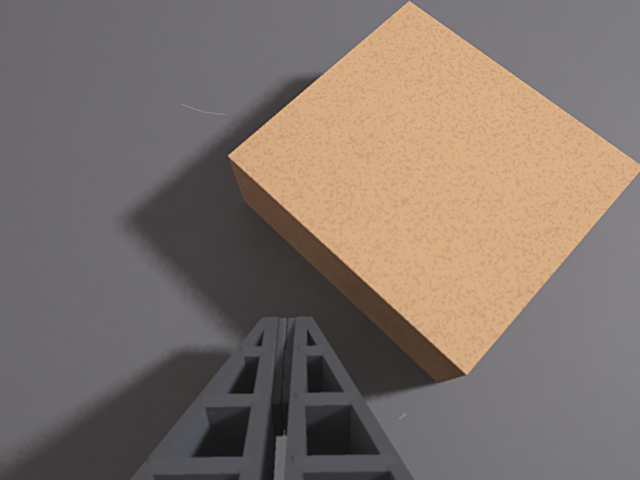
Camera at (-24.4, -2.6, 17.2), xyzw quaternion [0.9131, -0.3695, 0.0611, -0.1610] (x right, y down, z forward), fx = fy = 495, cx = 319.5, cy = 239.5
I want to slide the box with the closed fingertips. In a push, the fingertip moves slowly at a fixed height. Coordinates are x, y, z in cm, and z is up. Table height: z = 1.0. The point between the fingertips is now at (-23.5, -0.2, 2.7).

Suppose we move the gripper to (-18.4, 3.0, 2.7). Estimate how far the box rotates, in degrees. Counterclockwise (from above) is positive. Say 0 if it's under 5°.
-29
